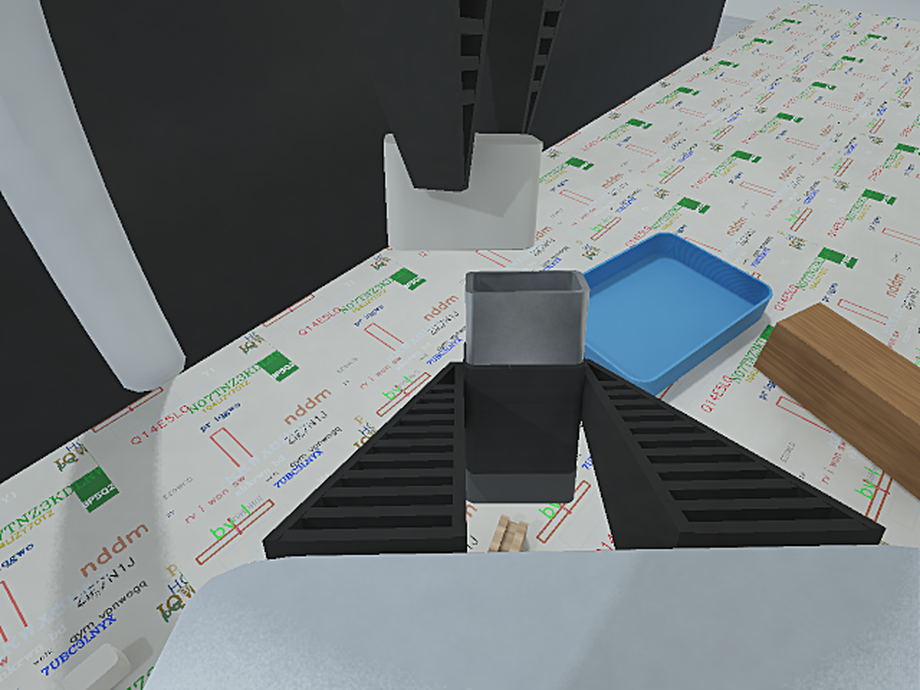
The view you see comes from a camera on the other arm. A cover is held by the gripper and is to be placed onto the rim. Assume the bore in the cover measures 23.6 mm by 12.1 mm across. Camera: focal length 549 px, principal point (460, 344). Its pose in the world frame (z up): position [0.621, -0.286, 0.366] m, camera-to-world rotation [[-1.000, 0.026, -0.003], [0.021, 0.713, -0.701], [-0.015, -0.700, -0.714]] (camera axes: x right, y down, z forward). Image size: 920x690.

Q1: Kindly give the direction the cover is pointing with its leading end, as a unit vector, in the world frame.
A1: [0.04, 0.31, -0.95]

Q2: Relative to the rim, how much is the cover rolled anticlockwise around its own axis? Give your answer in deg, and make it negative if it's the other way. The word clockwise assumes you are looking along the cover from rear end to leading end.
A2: +6

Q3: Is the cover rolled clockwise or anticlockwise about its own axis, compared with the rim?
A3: anticlockwise

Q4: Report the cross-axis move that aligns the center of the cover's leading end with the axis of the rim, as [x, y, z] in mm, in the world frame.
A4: [-12.3, 2.8, 0.9]

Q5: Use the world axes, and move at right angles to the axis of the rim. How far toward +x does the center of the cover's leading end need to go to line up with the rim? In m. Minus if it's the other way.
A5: -0.0123

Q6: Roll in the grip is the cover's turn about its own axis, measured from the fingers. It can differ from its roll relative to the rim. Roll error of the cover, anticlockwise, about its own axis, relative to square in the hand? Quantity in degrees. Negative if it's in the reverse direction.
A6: +30

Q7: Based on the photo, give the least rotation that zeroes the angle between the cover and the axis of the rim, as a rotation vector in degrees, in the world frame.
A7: [0, 2, 1]

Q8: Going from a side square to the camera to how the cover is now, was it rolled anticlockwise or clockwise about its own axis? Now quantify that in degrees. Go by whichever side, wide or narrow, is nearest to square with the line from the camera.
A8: anticlockwise, 5°
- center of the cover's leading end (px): (460, 238)
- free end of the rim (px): (525, 281)
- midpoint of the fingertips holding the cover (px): (472, 174)
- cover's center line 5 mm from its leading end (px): (460, 212)
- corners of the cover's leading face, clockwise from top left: (390, 228), (522, 227), (538, 250), (387, 251)
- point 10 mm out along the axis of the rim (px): (527, 229)
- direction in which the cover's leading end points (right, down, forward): [-0.01, 0.89, 0.46]
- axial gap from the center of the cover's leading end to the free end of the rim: 0.0078 m
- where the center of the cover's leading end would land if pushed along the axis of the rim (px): (461, 277)
